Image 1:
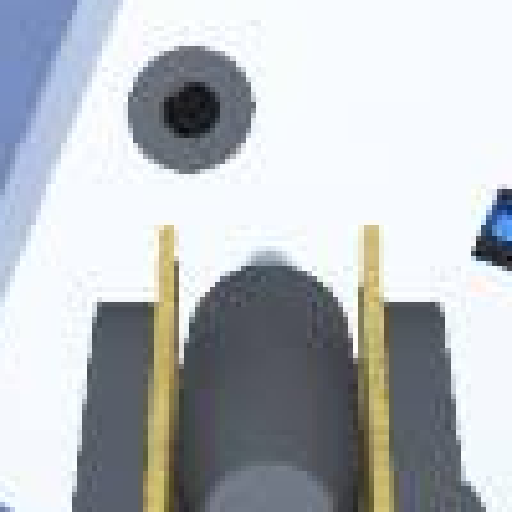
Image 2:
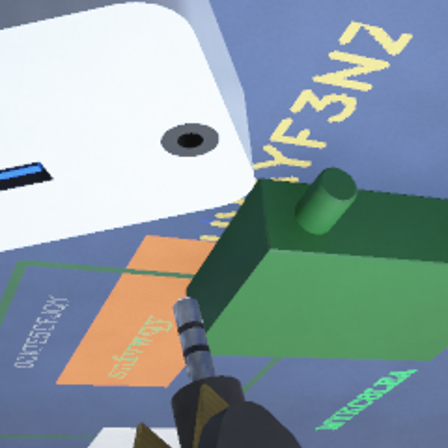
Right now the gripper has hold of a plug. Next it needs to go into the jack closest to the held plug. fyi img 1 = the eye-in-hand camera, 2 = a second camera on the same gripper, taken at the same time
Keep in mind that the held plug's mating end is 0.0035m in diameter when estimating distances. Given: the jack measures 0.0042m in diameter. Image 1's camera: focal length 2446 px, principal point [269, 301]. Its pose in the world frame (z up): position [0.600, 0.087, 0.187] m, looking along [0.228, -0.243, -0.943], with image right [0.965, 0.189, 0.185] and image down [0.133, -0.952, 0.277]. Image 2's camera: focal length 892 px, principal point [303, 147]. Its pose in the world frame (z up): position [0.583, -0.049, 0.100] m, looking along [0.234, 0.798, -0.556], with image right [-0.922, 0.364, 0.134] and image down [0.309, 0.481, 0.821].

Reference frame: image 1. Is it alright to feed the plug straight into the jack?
No. Swing the plug's tail end 11° to the right, pivoting on its tip. Move the plug 4.0 mm toward the top of the picture. Then guide it straight in.
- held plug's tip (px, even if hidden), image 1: [269, 273]
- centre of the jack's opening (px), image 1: [190, 109]
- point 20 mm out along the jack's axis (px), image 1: [239, 173]
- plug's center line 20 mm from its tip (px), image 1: [269, 378]
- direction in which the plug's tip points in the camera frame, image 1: [0.00, -0.29, 0.96]
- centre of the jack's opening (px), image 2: [190, 140]
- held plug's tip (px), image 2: [184, 302]
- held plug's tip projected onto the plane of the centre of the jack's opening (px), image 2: [173, 130]
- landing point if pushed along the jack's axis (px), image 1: [193, 164]
